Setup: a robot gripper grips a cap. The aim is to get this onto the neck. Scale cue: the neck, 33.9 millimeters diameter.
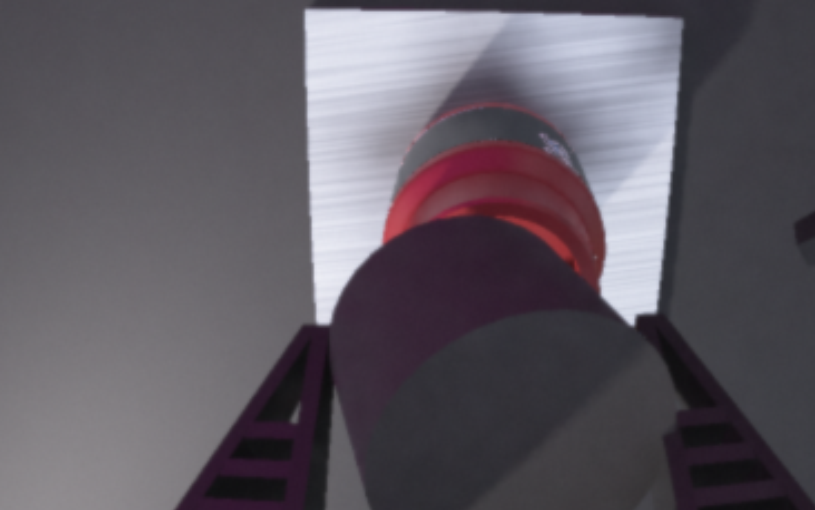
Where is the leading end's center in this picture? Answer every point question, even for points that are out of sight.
(457, 336)
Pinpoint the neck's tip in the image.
(497, 296)
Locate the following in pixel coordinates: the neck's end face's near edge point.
(496, 202)
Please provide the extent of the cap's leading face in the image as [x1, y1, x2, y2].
[327, 214, 577, 443]
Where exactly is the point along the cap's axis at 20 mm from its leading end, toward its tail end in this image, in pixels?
(498, 406)
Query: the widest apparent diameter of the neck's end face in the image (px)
200
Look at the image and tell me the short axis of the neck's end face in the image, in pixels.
177
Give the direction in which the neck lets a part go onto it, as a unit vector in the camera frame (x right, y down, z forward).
[-0.01, -0.25, 0.97]
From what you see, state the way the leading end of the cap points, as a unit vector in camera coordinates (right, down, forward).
[-0.28, -0.22, 0.93]
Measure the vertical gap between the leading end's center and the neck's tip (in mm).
13
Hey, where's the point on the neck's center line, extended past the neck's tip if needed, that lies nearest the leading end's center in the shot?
(500, 334)
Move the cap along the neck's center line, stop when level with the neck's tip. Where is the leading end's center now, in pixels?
(458, 297)
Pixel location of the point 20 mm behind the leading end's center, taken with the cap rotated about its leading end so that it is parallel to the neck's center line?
(455, 412)
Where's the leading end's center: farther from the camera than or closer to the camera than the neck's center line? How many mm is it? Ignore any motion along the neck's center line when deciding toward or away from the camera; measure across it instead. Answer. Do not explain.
0 mm
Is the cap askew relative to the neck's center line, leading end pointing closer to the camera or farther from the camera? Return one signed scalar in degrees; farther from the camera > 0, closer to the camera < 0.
1
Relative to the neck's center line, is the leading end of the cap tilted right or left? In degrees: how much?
16° left
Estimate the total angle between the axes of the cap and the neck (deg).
16
